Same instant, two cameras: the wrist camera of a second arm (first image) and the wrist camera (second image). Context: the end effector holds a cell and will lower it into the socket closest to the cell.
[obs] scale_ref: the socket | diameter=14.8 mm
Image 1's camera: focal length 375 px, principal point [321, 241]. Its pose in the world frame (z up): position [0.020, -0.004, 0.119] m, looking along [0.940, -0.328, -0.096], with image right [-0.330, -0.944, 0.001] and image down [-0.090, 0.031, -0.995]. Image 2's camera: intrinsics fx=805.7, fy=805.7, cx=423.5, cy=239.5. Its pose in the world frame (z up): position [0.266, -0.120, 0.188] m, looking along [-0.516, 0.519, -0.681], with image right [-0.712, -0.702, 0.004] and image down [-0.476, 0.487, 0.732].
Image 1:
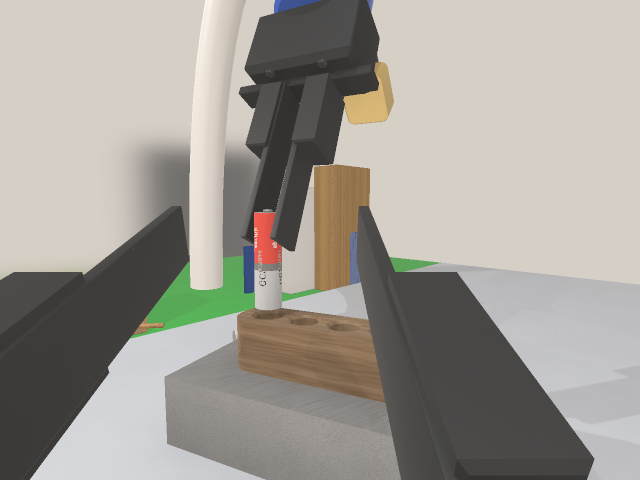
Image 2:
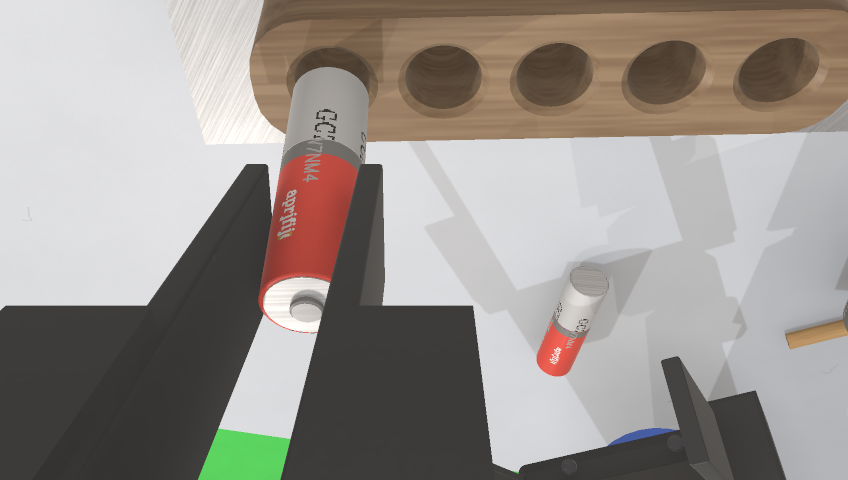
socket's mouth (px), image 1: [268, 314]
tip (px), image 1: [268, 307]
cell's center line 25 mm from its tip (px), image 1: [268, 260]
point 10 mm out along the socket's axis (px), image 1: [268, 296]
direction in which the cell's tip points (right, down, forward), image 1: [-0.01, 1.00, 0.10]
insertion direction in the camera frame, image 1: [0.00, 1.00, 0.10]
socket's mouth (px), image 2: [332, 84]
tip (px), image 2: [331, 97]
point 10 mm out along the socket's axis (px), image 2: [328, 117]
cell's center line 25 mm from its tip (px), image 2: [320, 188]
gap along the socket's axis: 4.1 mm
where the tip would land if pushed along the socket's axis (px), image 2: [332, 84]
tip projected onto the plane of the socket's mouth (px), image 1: [268, 314]
